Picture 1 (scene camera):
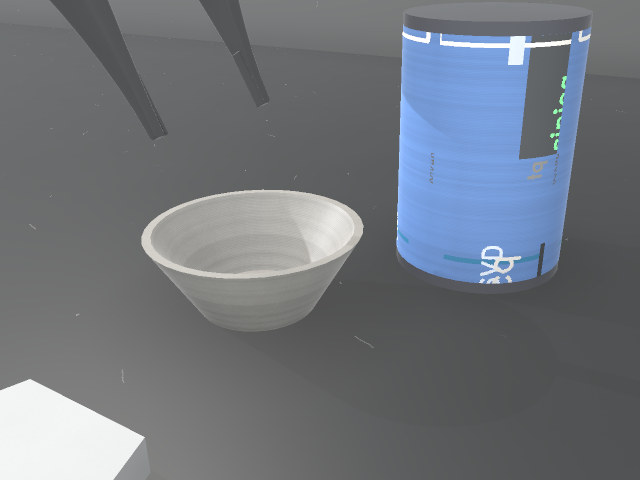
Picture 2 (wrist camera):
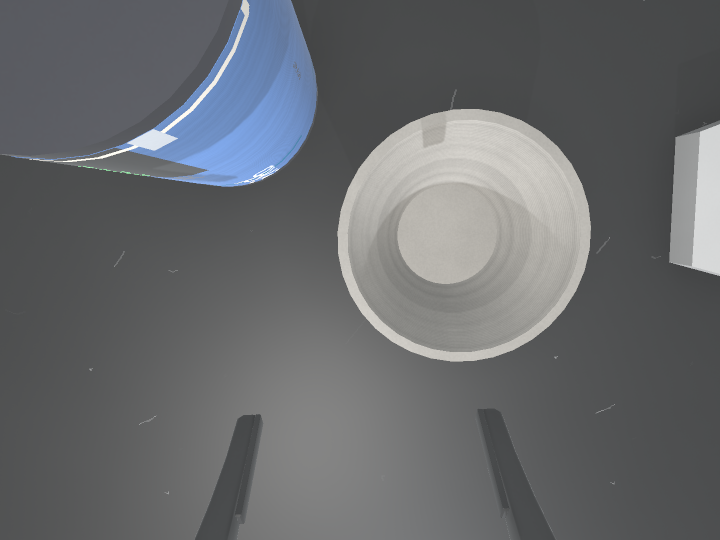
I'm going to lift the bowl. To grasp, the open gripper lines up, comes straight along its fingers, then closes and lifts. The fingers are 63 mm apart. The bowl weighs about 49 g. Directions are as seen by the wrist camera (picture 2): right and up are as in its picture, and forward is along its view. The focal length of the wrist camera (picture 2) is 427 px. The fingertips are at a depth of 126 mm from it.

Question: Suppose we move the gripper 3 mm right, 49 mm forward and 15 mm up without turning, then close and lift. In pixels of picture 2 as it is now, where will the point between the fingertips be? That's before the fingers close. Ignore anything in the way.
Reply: [374, 338]

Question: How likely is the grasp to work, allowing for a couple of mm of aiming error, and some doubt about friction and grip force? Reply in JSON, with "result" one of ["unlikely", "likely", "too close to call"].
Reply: {"result": "unlikely"}

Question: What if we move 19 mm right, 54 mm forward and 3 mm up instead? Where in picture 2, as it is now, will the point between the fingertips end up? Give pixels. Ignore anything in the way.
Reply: [410, 365]

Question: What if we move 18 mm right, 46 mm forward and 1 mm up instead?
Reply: [411, 375]

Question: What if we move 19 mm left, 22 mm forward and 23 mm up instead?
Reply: [312, 326]
